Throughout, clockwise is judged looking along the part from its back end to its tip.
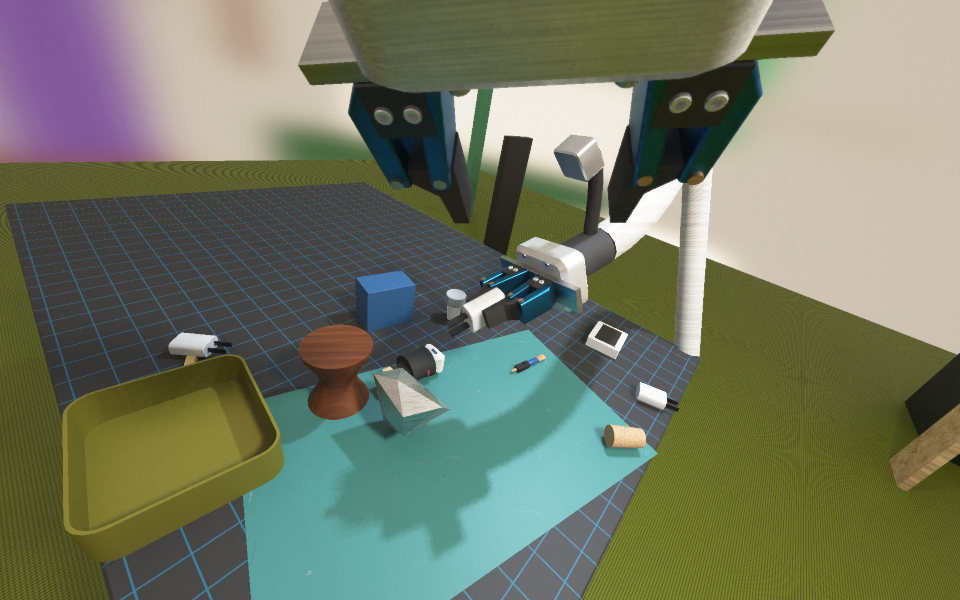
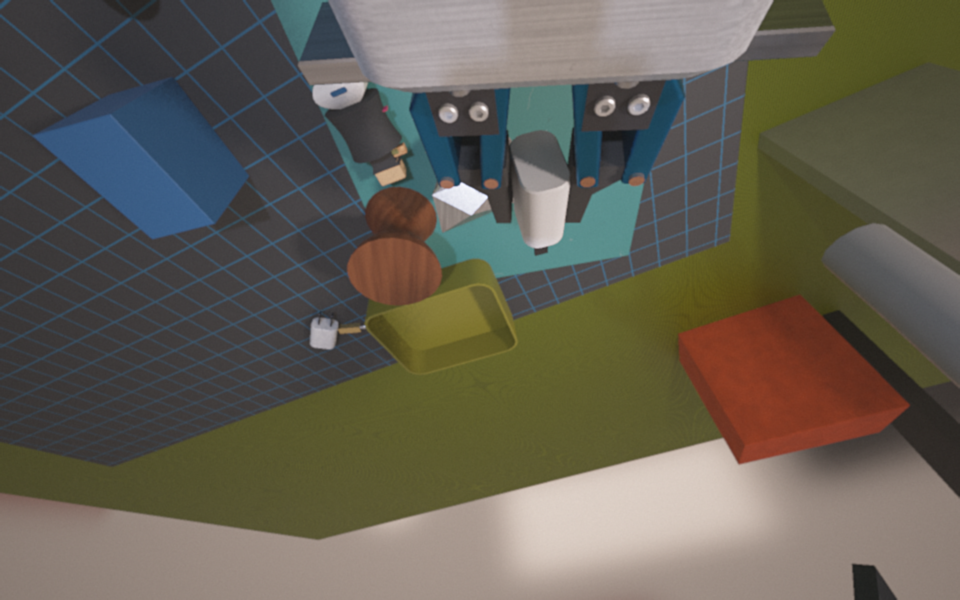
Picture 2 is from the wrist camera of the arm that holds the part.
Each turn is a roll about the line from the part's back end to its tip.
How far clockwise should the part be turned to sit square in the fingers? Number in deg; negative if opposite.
17

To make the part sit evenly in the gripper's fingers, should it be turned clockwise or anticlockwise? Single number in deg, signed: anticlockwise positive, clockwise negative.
-17
